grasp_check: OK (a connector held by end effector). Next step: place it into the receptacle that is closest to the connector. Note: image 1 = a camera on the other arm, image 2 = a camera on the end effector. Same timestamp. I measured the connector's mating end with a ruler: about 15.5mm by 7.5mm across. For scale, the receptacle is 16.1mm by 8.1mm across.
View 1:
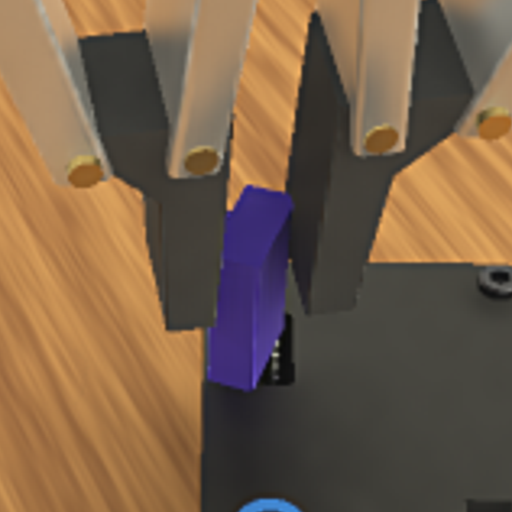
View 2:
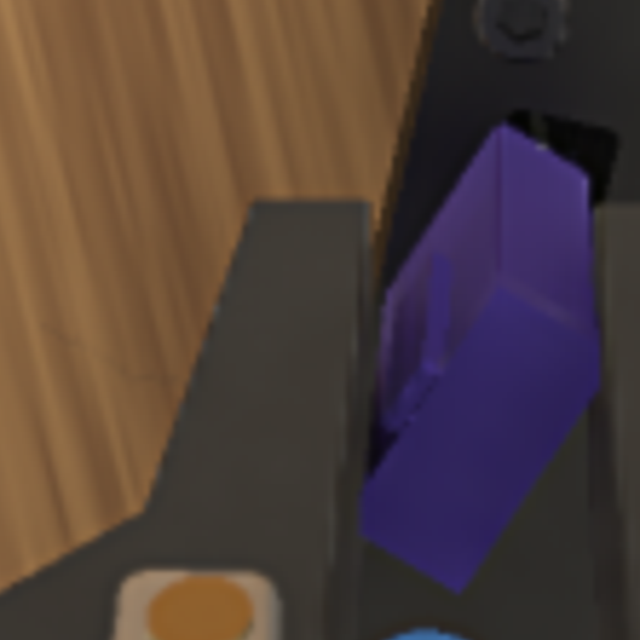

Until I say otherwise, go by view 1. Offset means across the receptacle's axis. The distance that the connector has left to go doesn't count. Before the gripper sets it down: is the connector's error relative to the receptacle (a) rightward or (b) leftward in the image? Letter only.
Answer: b

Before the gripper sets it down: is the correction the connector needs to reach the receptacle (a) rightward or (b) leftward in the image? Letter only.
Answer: a

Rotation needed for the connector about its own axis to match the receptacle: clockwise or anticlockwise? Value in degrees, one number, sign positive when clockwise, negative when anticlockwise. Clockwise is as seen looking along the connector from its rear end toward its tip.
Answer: -19

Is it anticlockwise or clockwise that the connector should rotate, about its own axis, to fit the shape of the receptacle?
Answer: Anticlockwise

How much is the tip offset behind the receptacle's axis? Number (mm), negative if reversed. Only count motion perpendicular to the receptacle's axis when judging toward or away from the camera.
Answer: -1.7

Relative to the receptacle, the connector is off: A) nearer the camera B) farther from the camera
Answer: A

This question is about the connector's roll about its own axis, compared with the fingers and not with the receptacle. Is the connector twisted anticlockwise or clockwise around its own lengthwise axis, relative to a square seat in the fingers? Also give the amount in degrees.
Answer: Clockwise, 31 degrees
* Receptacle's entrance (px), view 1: (267, 348)
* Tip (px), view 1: (245, 354)
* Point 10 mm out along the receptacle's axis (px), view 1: (271, 302)
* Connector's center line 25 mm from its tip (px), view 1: (252, 233)
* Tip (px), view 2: (486, 237)
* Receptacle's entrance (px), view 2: (540, 226)
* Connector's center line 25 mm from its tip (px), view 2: (479, 426)
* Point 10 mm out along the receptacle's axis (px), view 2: (541, 293)
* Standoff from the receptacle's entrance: 0.1 mm
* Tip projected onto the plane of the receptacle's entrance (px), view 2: (486, 236)
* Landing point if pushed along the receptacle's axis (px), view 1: (245, 354)
